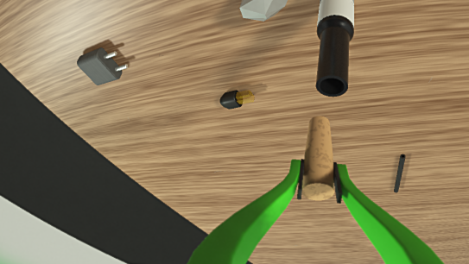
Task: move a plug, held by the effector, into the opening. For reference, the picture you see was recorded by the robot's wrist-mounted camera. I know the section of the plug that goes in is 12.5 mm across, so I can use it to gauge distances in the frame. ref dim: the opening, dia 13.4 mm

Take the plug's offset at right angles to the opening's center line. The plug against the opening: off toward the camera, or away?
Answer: toward the camera

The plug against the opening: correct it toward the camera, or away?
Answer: away

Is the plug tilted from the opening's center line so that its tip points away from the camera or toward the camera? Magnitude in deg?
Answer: 7° away

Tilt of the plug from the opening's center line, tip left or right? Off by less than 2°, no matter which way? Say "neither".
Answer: Left

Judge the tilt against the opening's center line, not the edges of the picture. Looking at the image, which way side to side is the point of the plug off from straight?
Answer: Left

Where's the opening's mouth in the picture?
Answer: (331, 86)

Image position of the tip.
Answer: (319, 123)

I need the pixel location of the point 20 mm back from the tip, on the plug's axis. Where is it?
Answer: (318, 156)

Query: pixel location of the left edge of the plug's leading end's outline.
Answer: (309, 122)

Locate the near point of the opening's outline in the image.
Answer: (332, 78)

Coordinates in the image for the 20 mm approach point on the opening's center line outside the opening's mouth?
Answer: (330, 116)

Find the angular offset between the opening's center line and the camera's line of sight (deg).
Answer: 49

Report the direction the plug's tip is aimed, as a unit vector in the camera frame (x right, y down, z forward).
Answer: [0.00, -0.79, 0.61]

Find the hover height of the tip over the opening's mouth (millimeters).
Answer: 28.8

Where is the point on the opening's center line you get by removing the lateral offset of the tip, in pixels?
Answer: (329, 130)

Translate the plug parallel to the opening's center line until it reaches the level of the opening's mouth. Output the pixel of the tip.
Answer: (323, 78)

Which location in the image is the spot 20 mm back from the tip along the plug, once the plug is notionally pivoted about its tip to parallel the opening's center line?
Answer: (316, 159)
